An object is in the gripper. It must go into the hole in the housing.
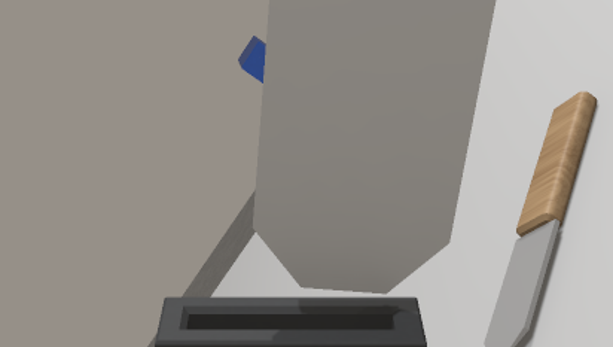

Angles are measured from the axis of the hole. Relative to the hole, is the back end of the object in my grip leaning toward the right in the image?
Yes

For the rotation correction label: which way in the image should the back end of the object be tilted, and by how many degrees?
Left, 5°

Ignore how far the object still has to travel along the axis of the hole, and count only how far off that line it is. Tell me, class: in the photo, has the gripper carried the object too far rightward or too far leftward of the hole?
It has carried it too far rightward.

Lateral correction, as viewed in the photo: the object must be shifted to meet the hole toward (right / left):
Left

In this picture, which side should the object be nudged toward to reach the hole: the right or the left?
It should be nudged toward the left.

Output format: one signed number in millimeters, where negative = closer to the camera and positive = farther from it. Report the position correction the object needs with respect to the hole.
-3.9
